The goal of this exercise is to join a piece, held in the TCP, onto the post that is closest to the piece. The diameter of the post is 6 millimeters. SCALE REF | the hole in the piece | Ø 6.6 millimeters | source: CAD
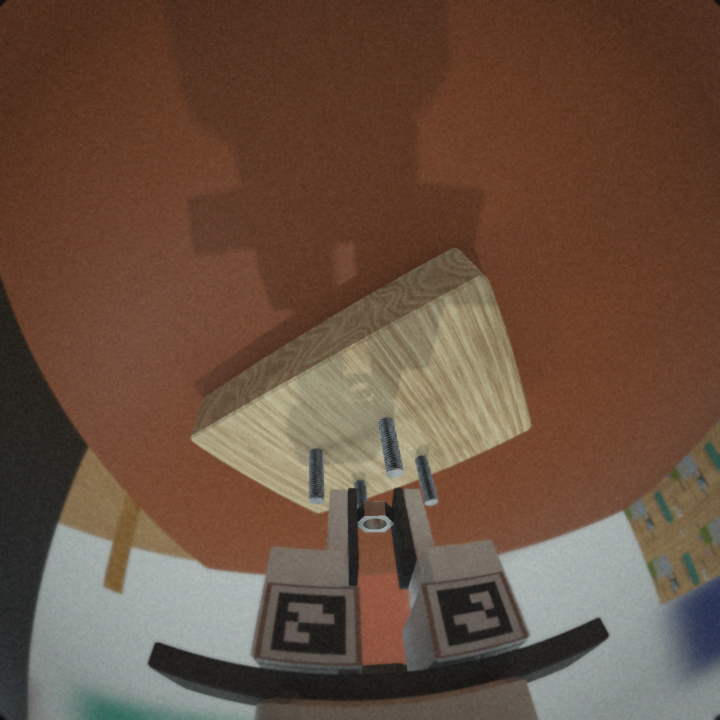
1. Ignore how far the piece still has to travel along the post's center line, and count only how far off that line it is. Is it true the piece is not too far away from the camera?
Yes
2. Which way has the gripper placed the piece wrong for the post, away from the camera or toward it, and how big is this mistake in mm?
Toward the camera, 4.7 mm.
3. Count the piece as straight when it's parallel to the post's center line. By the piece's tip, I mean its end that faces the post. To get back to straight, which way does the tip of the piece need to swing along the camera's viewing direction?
Toward the camera
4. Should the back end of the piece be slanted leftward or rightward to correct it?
It should be slanted rightward.
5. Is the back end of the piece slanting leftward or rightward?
It slants leftward.
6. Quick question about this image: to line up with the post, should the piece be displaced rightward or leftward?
It should be displaced rightward.
